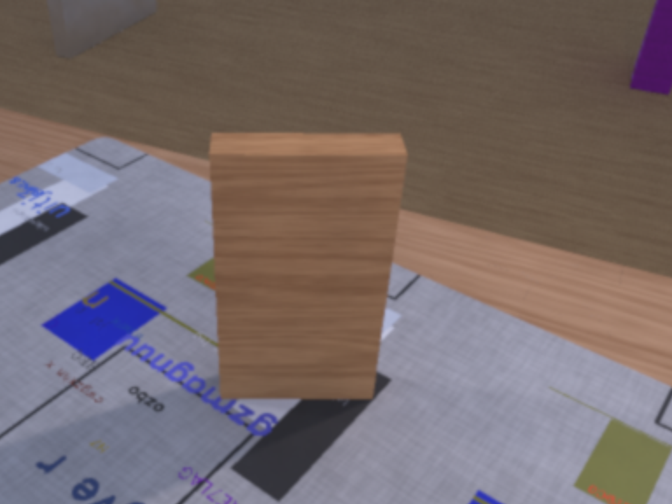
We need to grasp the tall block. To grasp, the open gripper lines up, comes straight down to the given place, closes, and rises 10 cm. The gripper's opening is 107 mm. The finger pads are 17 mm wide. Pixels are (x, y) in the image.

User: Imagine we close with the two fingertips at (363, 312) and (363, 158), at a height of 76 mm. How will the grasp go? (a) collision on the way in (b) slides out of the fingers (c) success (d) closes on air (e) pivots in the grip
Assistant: c
